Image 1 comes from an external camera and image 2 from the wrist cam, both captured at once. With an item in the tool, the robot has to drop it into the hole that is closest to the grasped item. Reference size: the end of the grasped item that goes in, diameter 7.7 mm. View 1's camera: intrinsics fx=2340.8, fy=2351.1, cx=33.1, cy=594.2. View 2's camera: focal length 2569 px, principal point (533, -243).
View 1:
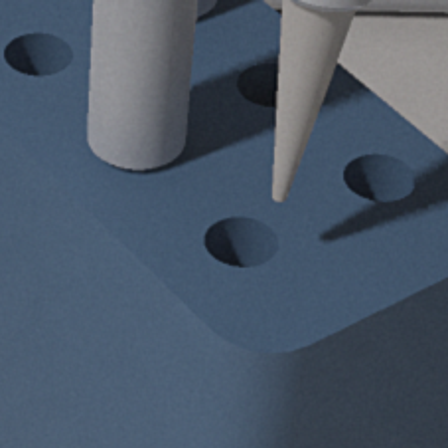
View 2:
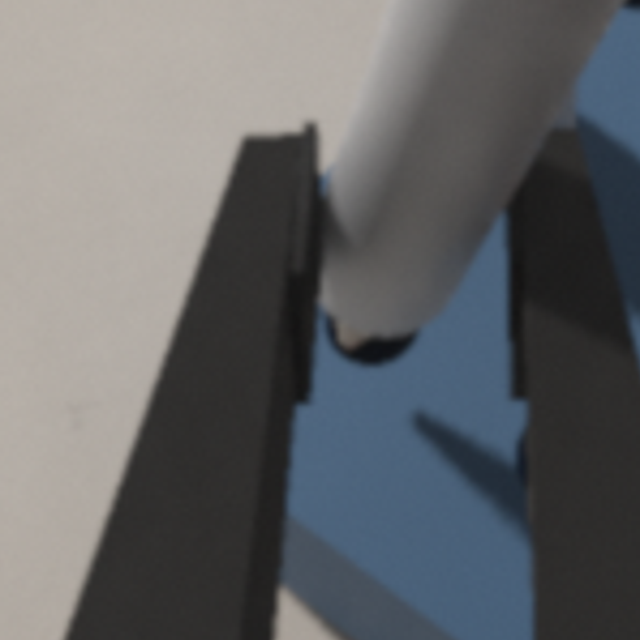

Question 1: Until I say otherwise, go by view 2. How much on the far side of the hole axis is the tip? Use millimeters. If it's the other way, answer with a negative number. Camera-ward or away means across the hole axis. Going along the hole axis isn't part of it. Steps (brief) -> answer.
View 2: tip at (349, 337), hole at (372, 318)
View 1: tip at (279, 197), hole at (241, 241)
Let g be the gap along the axis, d the offset away from view 2's camera, and s the offset to the right in view 2
s ≈ -2.2 mm
In view 2 it looks -1.1 mm out along the axis: 0.27 g + 0.96 d + 0.02 s = -1.1
In view 1 it looks 4.9 mm out along the axis: 0.75 g - 0.01 d + 0.66 s = 4.9
Solving: g = 8.4 mm, d = -3.5 mm
Answer: -3.5
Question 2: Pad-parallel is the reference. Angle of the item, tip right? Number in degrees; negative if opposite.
-9
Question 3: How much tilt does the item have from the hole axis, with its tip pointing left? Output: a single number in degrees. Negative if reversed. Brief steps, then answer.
Tip at (349, 337)
50 mm back along its center line: (430, 157)
If it were straight, that would be at (302, 126)
The difference has a component of 119.7 px right
At about 16.2 px/mm, that's 119.7 / 16.2 = 7.4 mm
Its back end leans asin(7.4 / 50) = 9° that way, so its tip points left
Answer: 9
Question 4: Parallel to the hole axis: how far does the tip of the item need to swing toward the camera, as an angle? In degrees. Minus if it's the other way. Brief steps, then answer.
Tip at (349, 337)
50 mm back along its center line: (430, 157)
If it were straight, that would be at (302, 126)
The difference has a component of 53.7 px toward the camera
At about 15.26 px/mm, that's 53.7 / 15.26 = 3.5 mm
Its back end leans asin(3.5 / 50) = 4° that way, so its tip points away from the camera
Answer: 4
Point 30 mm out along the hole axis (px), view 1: (267, 10)
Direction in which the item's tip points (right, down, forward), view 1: [-0.11, 0.74, 0.67]
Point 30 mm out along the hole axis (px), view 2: (351, 207)
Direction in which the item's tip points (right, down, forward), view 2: [-0.16, 0.43, 0.89]
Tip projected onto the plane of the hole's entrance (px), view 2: (355, 364)
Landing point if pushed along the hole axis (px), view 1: (271, 258)
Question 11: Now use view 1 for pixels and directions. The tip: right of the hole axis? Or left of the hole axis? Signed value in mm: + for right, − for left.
3.5
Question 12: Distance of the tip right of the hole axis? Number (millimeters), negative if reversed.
3.5
